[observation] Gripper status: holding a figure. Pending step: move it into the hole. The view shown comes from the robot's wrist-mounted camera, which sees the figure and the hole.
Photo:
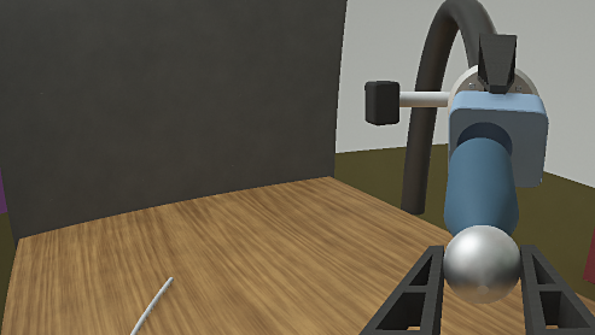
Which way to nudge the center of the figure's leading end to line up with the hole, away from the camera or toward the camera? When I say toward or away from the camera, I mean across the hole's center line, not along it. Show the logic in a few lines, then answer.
Leading end at (480, 165), hole at (484, 148)
Gap along the axis ≈ 30.0 mm
Pushed straight in, it lands at (482, 141)
Its miss has a component of 6.8 px toward the camera
Scale that way ≈ 1.81 px/mm
Offset = 6.8 / 1.81 = 3.8 mm
Answer: Away
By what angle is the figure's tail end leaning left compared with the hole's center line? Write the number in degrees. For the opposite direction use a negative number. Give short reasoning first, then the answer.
Leading end at (480, 165)
50 mm back along its center line: (481, 225)
If it were straight, that would be at (476, 225)
The difference has a component of 5.3 px right
At about 2.82 px/mm, that's 5.3 / 2.82 = 1.9 mm
Its tail end leans asin(1.9 / 50) = 2° that way, so its leading end points left
Answer: -2
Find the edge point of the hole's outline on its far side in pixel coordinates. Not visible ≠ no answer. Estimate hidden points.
(482, 172)
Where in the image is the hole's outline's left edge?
(456, 146)
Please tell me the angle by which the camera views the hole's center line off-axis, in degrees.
23 degrees
